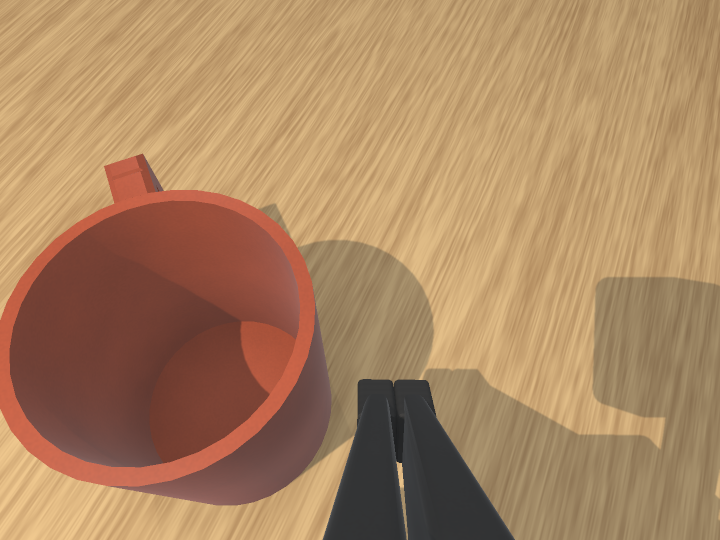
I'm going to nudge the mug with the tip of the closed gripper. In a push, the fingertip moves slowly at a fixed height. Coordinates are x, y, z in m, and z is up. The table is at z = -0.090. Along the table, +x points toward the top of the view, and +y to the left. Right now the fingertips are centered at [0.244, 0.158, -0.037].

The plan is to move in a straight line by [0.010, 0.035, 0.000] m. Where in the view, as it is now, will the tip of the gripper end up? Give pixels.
[272, 367]

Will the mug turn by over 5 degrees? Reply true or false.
false

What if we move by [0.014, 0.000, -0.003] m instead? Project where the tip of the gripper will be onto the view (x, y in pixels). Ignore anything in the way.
[390, 356]

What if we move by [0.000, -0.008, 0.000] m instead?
[420, 400]

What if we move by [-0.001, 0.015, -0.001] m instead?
[339, 406]

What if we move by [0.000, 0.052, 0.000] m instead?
[206, 401]

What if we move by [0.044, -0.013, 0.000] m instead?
[428, 264]
